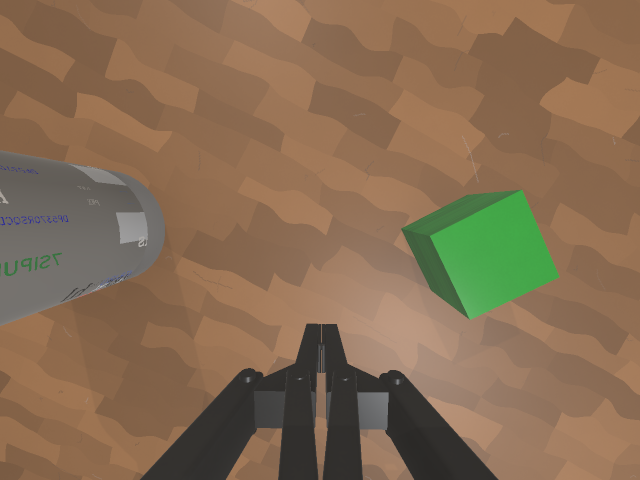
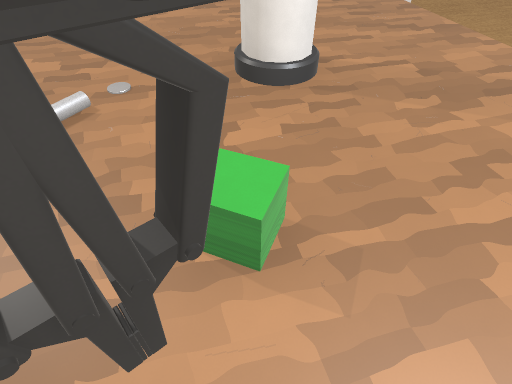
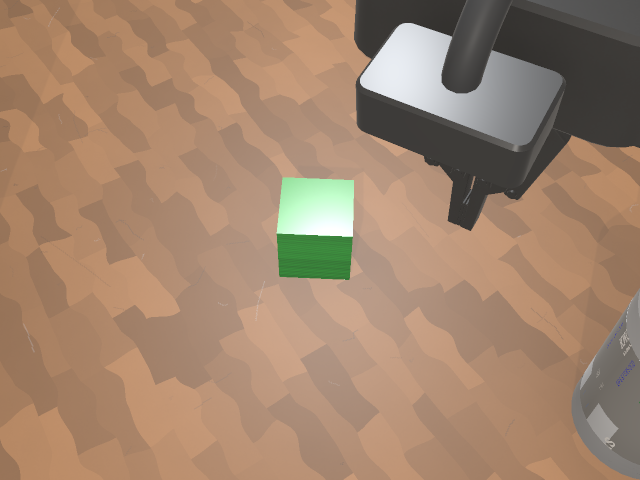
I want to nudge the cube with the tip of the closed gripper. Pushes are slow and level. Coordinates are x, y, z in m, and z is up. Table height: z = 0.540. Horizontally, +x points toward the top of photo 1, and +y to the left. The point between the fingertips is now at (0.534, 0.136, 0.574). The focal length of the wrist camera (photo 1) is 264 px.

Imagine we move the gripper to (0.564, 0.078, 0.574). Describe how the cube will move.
It slides along with almost no turn.
